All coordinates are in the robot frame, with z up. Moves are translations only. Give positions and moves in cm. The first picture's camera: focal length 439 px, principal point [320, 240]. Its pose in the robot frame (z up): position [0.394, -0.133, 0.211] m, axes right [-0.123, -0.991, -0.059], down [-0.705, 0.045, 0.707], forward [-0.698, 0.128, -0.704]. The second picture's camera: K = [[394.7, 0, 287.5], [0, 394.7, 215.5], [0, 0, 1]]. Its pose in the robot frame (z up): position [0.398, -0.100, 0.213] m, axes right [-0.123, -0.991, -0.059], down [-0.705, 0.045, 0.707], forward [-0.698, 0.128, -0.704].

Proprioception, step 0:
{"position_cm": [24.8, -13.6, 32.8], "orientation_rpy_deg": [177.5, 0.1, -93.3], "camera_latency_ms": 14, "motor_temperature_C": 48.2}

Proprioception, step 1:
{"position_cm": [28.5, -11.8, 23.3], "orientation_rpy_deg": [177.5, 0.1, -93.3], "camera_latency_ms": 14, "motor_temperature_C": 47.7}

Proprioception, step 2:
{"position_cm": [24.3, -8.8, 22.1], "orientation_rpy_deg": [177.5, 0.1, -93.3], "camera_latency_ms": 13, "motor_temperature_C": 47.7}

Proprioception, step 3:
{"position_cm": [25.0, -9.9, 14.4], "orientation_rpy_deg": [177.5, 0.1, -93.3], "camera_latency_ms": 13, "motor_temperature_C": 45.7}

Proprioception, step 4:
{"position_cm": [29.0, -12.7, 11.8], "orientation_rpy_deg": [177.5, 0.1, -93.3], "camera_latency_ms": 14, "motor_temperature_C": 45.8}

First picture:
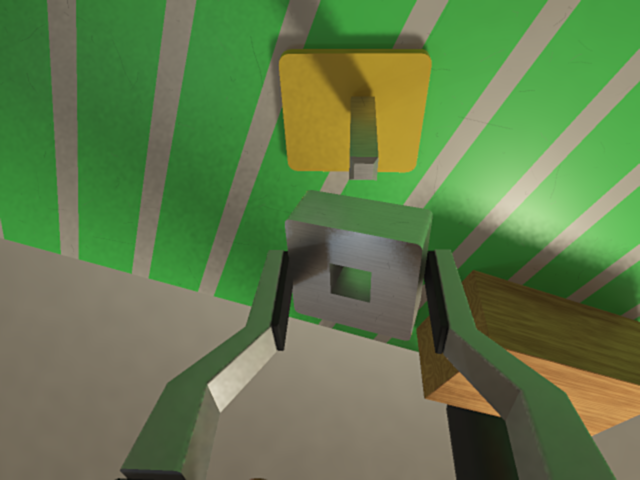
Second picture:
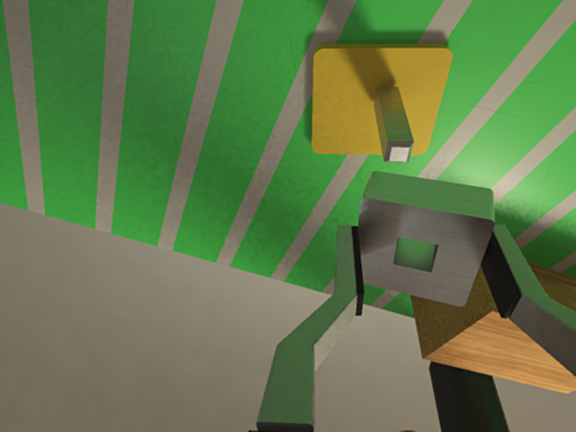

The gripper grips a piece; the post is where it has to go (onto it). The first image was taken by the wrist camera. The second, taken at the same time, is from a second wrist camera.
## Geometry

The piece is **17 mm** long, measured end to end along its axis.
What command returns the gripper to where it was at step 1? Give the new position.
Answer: [28.5, -11.8, 23.3]

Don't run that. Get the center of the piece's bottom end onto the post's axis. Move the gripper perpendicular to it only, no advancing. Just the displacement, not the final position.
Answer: [-0.5, 0.0, 0.0]
